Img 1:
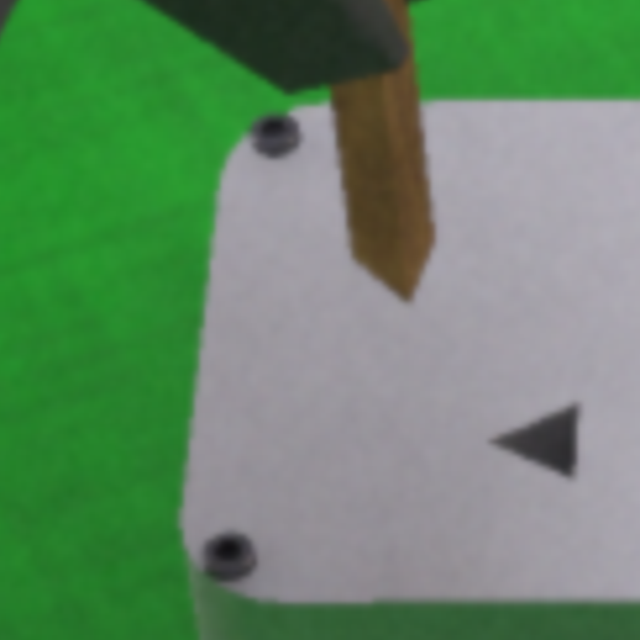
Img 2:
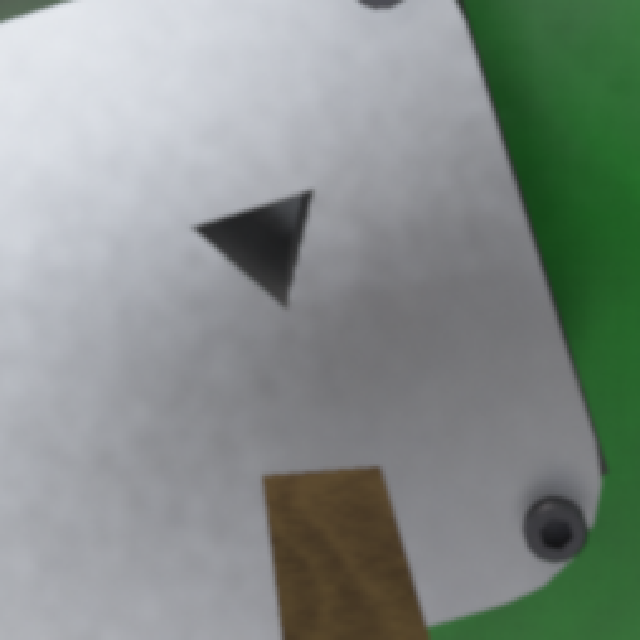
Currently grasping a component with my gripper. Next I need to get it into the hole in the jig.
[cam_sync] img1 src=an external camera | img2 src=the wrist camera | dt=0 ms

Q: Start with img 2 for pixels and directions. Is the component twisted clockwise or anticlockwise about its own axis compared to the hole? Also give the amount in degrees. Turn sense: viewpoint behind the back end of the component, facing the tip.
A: clockwise, 15 degrees
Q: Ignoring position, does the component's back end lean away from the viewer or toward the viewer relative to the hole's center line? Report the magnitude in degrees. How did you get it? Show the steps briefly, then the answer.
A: If it were straight, the component would be seen about 23° from end-on
It's seen about 21° from end-on
Its back end leans 23 - 21 = 2° toward the viewer, so its tip points away from the viewer
Answer: toward, 2 degrees
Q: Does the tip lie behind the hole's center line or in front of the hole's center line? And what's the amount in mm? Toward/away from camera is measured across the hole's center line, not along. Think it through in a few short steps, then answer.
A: Img 2: tip at (323, 503), hole at (264, 243)
Img 1: tip at (399, 268), hole at (547, 440)
Let g be the gap along the axis, d the offset away from img 2's camera, and s the offset to the right in img 2
s ≈ 5.4 mm
In img 2 it looks 18.3 mm out along the axis: 0.27 g + 0.96 d - 0.05 s = 18.3
In img 1 it looks 18.3 mm out along the axis: 0.68 g + 0.33 d - 0.66 s = 18.3
Solving: g = 26.4 mm, d = 11.9 mm
Answer: behind, 11.9 mm
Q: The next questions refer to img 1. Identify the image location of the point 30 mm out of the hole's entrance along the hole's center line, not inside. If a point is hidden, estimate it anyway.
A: (527, 234)
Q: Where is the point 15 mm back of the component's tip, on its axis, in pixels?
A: (386, 169)
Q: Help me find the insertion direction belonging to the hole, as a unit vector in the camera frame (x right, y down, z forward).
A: [0.04, 0.67, 0.74]
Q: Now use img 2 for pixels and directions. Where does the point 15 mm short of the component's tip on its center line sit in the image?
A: (339, 586)
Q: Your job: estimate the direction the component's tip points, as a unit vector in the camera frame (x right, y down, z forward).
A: [-0.07, -0.14, 0.99]
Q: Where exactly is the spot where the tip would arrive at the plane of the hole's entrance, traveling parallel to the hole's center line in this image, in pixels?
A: (322, 380)
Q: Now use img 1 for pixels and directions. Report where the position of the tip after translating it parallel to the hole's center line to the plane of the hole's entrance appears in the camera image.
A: (420, 449)
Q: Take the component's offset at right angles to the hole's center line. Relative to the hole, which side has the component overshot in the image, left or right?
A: Left
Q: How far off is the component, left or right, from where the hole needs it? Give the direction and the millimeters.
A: 13.0 mm left
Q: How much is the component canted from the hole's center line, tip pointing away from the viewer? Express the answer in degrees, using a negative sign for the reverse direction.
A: 4
